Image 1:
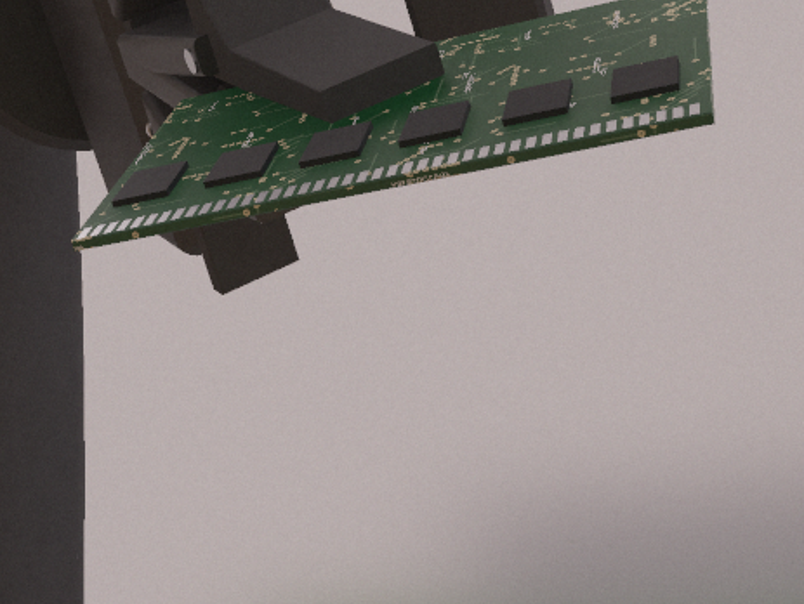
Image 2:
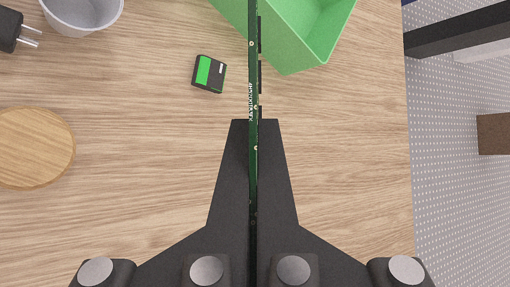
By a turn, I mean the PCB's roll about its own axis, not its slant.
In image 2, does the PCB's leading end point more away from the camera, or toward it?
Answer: Away
